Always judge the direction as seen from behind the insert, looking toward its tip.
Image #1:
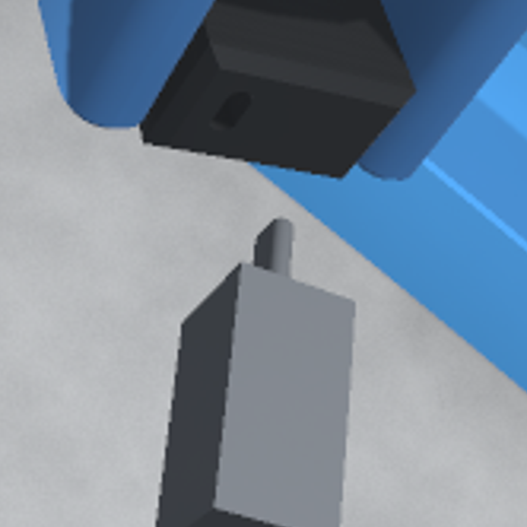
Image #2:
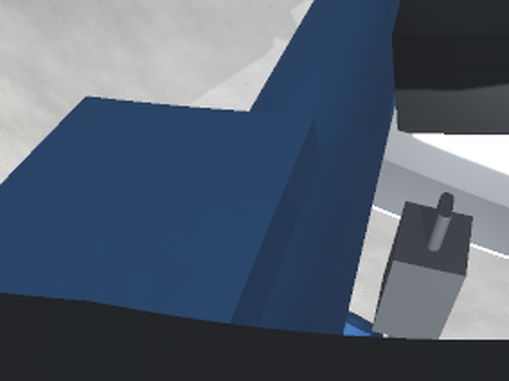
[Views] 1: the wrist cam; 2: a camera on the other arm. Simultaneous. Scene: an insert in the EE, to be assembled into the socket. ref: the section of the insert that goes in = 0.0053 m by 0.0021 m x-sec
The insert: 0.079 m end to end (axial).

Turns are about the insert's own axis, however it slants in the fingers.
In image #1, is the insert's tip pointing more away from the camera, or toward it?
away
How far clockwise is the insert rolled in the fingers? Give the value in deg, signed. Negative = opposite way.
25
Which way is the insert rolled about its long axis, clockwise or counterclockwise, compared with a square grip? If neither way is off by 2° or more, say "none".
clockwise
